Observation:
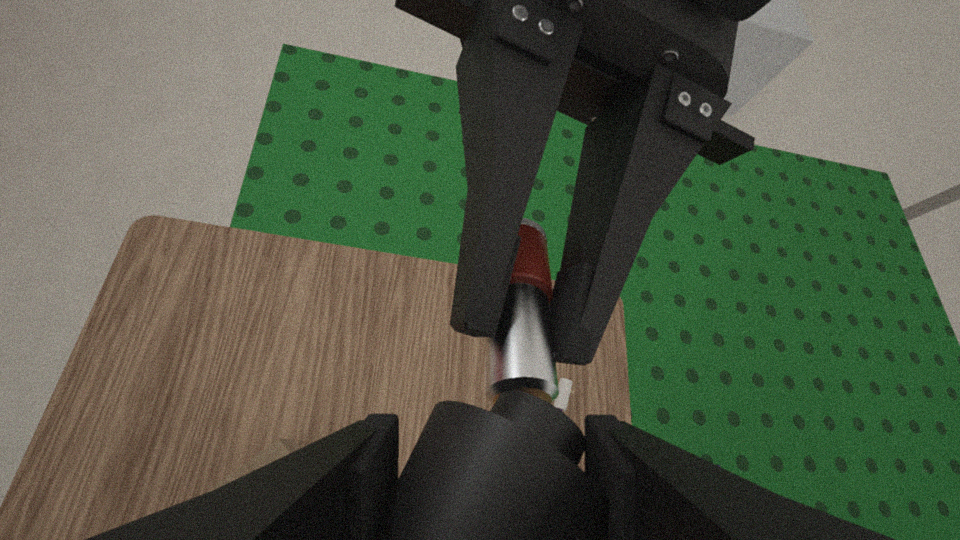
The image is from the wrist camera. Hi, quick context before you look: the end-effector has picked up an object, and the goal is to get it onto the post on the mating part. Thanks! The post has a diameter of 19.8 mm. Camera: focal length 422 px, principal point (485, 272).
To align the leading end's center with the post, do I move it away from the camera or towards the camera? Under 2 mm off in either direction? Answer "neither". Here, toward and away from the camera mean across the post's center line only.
Away
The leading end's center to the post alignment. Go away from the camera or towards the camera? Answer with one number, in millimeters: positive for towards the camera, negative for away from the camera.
-3
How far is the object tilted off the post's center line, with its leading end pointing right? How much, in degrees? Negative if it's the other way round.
30
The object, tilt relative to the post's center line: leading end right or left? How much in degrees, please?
Right, 30 degrees
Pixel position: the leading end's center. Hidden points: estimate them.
(541, 421)
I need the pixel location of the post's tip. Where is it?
(522, 401)
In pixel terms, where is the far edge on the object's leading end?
(540, 440)
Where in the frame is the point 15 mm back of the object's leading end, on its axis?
(512, 476)
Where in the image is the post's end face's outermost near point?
(521, 387)
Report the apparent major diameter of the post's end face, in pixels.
59 px
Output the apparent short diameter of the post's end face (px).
25 px
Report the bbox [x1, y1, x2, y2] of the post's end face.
[493, 387, 552, 413]
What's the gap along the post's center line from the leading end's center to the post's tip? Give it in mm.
7 mm
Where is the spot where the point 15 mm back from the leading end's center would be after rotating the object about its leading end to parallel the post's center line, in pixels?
(546, 486)
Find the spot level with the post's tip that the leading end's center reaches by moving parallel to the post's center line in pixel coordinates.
(538, 395)
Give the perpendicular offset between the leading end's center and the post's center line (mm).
5 mm
